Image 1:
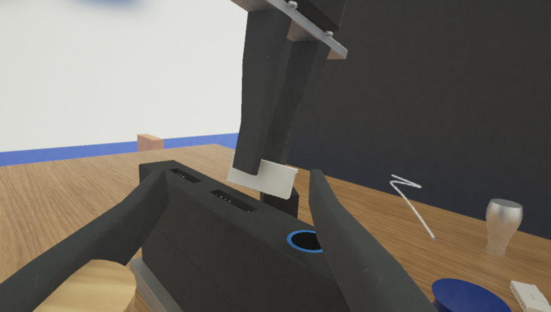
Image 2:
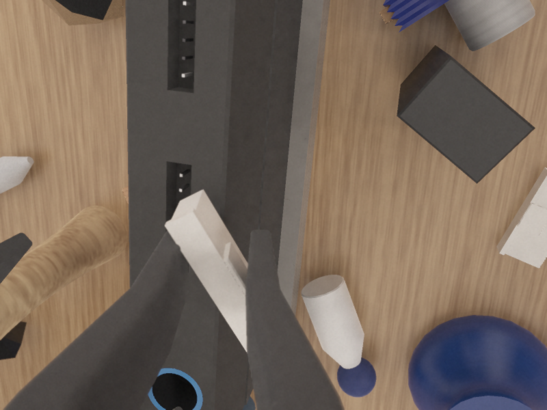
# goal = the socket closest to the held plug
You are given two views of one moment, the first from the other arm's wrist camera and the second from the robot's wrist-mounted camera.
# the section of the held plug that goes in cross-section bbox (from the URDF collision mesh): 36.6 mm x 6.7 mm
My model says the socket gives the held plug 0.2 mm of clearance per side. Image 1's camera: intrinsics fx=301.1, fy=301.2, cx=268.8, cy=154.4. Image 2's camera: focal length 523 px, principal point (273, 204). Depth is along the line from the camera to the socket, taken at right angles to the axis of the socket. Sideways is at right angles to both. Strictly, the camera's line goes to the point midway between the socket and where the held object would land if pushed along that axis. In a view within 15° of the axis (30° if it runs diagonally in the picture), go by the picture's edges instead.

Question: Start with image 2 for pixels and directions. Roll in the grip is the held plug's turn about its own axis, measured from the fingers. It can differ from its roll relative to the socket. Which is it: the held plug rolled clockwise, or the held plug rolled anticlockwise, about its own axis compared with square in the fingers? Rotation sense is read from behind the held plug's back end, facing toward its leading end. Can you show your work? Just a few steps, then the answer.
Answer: Across its leading end, its midline runs from (216, 258) to (238, 247)
Square in the fingers, that would run from (214, 253) to (240, 253)
So it's rolled about 27° anticlockwise
So: Anticlockwise
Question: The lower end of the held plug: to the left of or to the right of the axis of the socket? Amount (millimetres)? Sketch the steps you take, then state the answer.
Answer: Leading end at (227, 253), socket at (177, 228)
Gap along the axis ≈ 3.6 mm
Pushed straight in, it lands at (231, 247)
Its miss has a component of 52.3 px to the right
Scale that way ≈ 3.71 px/mm
Offset = 52.3 / 3.71 = 14.1 mm
So: Right, 14.1 mm
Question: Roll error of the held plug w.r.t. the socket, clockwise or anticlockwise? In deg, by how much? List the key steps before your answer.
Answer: Across its leading end, its midline runs from (216, 258) to (238, 247)
Matched to the socket, that would run from (214, 252) to (240, 253)
So it's rolled about 32° anticlockwise
So: Anticlockwise, 32°
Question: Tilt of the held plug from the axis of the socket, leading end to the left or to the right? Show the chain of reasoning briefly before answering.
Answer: Leading end at (227, 253)
10 mm back along its center line: (224, 271)
If it were straight, that would be at (214, 269)
The difference has a component of 8.3 px to the right
At about 4.09 px/mm, that's 8.3 / 4.09 = 2.0 mm
Its back end leans asin(2.0 / 10) = 12° that way, so its leading end points to the left
So: Left
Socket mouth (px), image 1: (231, 199)
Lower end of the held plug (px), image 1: (257, 189)
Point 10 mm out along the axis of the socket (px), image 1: (232, 182)
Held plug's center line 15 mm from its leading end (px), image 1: (264, 164)
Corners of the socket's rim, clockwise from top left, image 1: (208, 191), (219, 189), (258, 209), (247, 212)
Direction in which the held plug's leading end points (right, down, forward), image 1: [-0.24, 0.97, 0.07]
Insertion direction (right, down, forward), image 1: [-0.05, 0.98, 0.22]
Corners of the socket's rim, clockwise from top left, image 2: (166, 161), (191, 165), (188, 290), (165, 285)
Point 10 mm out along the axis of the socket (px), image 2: (161, 242)
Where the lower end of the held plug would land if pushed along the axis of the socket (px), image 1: (257, 195)
